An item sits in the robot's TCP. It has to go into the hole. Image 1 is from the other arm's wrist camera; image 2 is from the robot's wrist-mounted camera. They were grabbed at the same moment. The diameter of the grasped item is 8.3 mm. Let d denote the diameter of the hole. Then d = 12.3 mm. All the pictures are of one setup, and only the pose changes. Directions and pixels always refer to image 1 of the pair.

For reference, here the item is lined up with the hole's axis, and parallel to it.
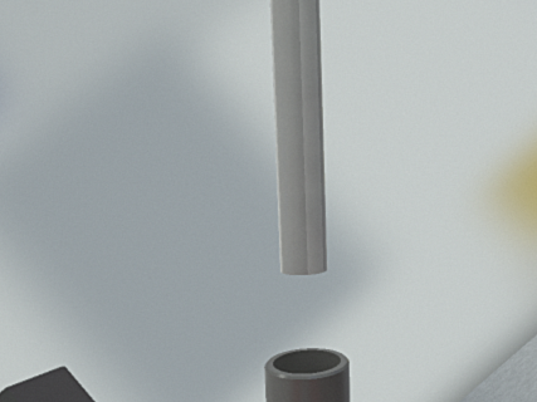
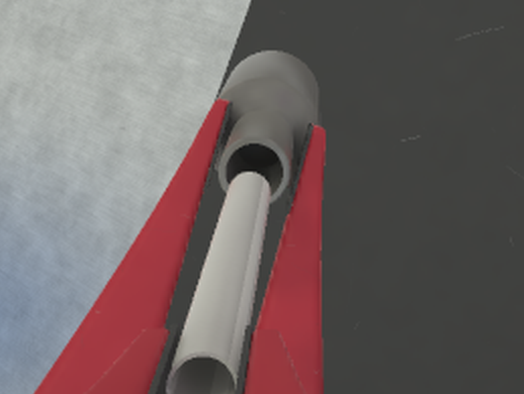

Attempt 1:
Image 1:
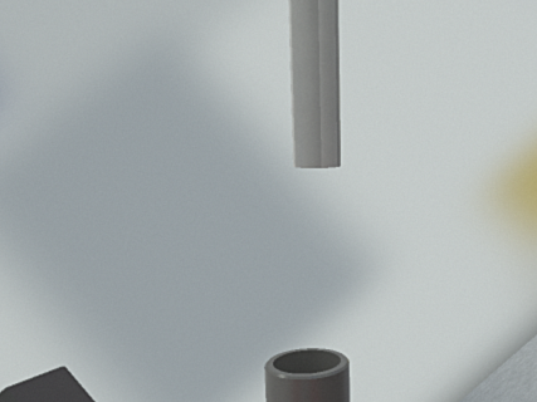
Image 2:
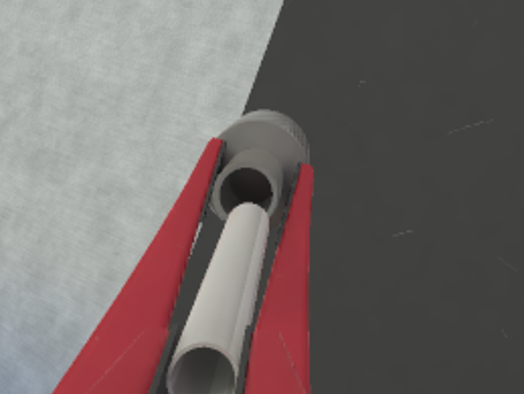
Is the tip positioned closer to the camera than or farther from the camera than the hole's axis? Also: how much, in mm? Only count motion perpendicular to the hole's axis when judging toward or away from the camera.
0.6 mm closer

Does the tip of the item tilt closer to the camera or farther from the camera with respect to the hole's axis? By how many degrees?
3° farther
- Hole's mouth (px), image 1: [307, 361]
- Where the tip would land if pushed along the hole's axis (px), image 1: [322, 361]

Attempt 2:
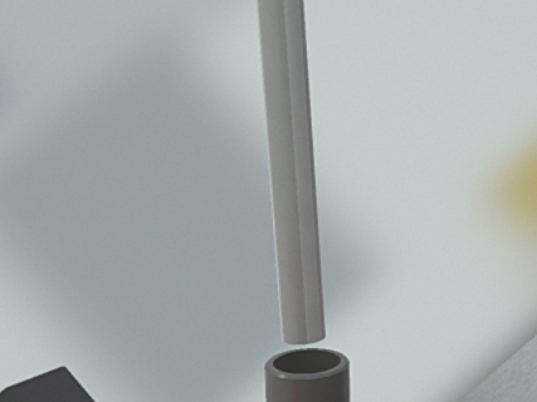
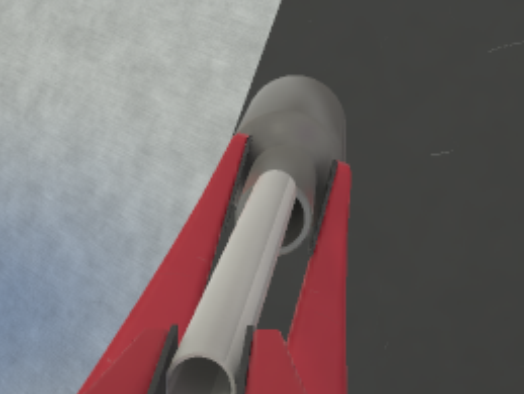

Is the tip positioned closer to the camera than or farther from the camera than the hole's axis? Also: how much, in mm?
6.0 mm farther

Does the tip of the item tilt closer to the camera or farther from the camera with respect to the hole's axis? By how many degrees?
0°
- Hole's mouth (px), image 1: [307, 361]
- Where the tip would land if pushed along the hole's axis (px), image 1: [304, 350]

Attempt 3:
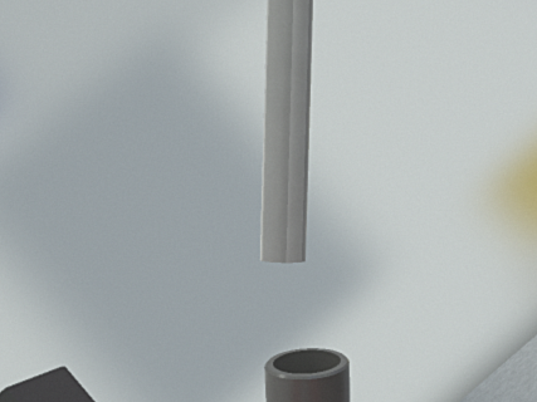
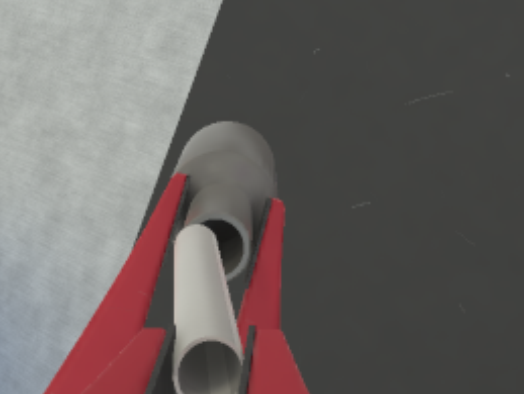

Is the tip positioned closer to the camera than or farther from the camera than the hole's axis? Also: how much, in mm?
4.4 mm farther

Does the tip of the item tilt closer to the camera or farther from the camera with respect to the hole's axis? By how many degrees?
5° closer
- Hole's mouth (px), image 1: [307, 361]
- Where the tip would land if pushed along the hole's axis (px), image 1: [286, 354]

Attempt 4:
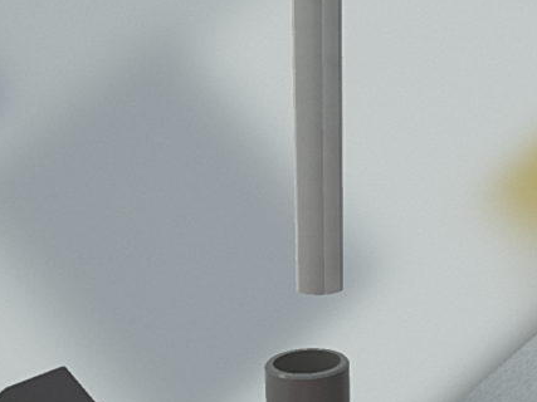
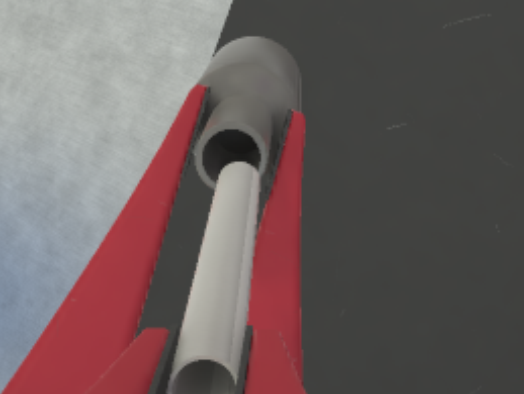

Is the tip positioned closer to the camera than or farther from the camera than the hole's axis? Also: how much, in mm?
1.1 mm closer

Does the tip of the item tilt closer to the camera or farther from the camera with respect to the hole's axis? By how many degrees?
1° farther
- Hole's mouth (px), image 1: [307, 361]
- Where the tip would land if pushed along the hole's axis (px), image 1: [322, 362]
